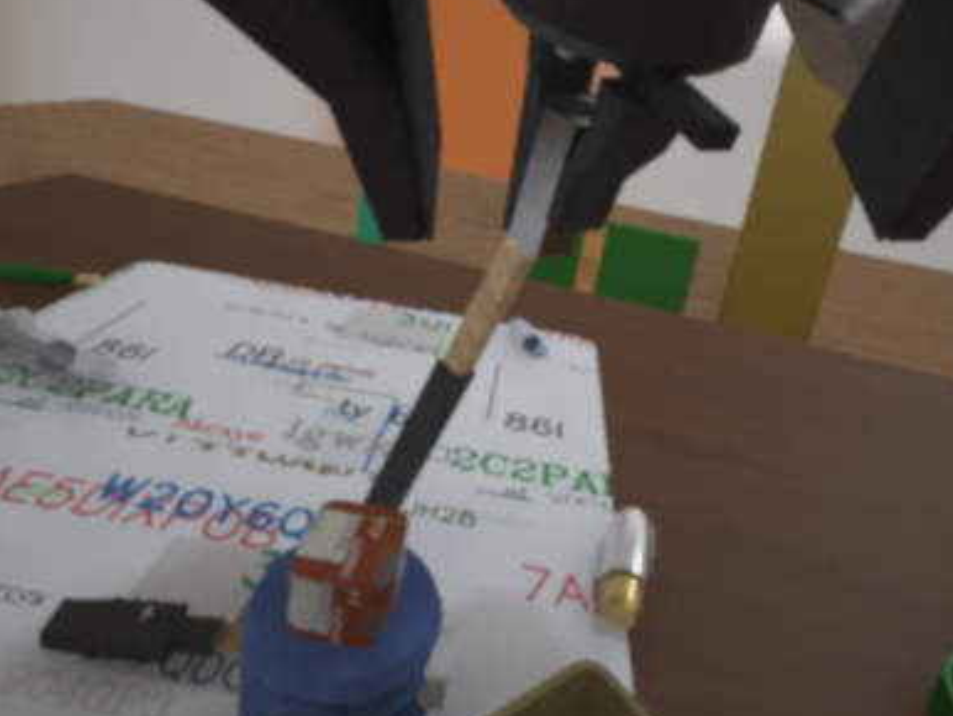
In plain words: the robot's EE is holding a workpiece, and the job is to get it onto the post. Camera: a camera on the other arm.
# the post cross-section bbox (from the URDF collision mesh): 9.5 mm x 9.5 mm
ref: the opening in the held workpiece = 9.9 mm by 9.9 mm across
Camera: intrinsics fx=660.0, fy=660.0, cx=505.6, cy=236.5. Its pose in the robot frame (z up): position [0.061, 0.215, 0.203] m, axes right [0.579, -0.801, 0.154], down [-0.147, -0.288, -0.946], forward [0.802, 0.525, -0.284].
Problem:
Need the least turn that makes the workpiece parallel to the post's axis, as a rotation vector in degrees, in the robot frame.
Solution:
[5, 12, 4]
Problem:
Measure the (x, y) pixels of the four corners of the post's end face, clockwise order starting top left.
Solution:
x=508, y=238, x=521, y=234, x=538, y=248, x=525, y=252
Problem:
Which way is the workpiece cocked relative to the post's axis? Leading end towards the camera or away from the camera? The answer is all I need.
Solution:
Away
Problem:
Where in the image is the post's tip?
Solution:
x=523, y=243
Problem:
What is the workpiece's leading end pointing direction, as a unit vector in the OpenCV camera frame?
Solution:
[-0.22, 0.79, 0.58]
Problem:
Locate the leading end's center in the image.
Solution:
x=540, y=237
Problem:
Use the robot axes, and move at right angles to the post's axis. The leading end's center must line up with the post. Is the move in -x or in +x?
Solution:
+x
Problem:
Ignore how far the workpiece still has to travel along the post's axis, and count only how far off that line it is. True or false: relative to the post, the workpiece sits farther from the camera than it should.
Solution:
False
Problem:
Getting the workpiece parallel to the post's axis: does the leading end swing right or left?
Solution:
Left
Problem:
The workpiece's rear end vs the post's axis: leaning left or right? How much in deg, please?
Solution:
Left, 9 degrees
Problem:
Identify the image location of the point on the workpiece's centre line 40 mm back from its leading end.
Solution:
x=578, y=119
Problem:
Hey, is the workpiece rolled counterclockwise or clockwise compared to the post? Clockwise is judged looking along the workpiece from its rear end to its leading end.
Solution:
Clockwise
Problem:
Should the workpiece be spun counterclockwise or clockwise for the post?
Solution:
Counterclockwise
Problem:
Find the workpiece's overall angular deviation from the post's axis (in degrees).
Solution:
13 degrees
